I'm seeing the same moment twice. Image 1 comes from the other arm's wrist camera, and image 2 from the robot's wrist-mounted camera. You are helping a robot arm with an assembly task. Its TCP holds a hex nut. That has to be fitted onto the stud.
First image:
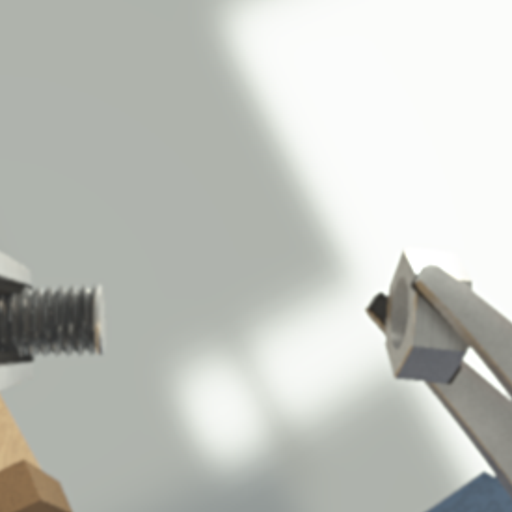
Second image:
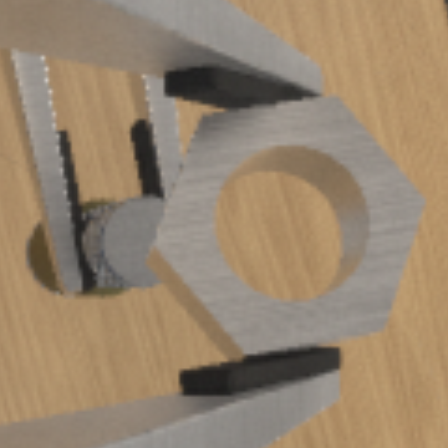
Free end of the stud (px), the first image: (102, 319)
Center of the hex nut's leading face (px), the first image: (399, 312)
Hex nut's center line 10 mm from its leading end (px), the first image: (438, 317)
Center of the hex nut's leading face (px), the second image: (271, 241)
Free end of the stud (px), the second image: (144, 241)
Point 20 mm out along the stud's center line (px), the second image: (172, 237)
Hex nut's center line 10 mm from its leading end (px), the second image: (287, 227)
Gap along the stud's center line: 69.3 mm
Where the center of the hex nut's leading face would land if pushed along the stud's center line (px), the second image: (145, 254)
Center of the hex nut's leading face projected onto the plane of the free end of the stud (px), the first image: (103, 320)
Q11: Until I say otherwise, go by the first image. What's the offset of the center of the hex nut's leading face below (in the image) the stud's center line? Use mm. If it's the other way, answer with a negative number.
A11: 0.3
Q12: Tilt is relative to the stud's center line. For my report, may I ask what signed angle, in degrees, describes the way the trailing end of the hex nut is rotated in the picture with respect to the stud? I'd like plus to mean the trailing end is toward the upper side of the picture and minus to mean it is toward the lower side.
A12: -6.7°
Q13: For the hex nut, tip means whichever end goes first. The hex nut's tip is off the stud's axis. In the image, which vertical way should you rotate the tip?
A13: Down
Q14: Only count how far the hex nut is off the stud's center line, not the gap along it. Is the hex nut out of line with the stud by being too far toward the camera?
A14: No
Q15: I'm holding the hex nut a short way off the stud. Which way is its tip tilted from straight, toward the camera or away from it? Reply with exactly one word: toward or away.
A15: away
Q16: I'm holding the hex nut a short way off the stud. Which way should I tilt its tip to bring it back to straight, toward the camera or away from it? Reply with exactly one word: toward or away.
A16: toward
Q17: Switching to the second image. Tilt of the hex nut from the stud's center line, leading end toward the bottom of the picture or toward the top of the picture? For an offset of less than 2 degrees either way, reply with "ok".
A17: Down
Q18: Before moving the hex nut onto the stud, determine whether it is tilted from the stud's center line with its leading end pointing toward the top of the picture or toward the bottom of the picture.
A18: Down
